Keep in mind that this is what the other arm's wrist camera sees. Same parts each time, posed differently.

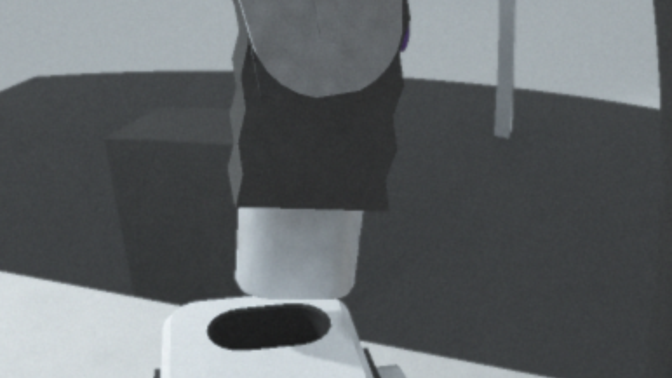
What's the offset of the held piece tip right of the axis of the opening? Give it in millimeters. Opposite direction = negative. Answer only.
5.6

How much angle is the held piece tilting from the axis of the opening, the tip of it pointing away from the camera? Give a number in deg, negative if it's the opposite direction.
-5

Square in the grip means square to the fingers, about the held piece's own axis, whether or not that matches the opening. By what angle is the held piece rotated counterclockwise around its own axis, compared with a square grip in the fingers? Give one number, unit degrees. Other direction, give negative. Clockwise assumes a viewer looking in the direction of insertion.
0

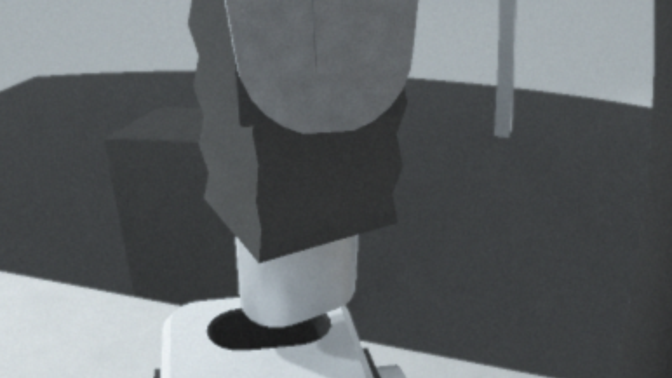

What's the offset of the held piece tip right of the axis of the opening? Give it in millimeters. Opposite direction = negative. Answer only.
6.1

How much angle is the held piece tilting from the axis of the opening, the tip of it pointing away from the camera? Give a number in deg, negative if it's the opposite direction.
6

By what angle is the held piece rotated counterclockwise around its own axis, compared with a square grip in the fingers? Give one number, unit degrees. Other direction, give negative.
19
